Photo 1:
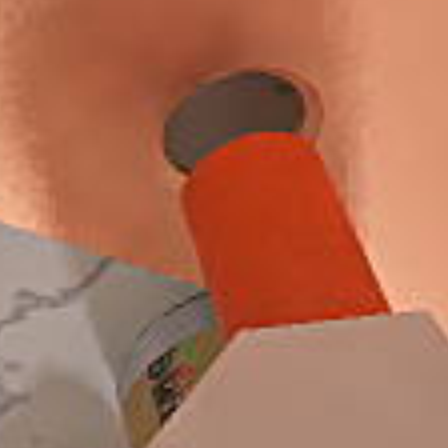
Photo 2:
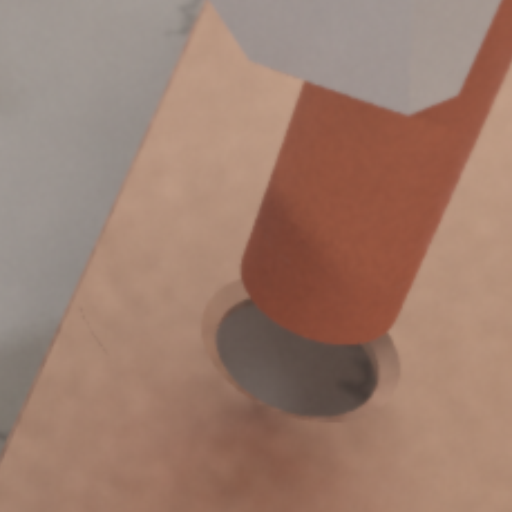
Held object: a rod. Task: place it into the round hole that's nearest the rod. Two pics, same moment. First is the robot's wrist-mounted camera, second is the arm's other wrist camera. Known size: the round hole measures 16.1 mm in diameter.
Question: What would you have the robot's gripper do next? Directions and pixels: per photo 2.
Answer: It's lined up and straight, so guide it straight in.
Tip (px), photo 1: [253, 185]
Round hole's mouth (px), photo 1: [238, 135]
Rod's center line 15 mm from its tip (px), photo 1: [297, 299]
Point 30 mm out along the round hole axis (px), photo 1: [329, 365]
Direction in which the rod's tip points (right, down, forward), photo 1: [-0.36, -0.64, 0.67]
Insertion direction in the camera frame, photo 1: [-0.36, -0.64, 0.67]
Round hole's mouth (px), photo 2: [302, 344]
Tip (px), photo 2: [320, 285]
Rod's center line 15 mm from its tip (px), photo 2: [372, 156]
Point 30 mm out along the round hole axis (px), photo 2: [405, 84]
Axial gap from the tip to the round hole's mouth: 7.2 mm
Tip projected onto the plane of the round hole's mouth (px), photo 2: [298, 341]
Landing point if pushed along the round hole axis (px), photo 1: [234, 137]
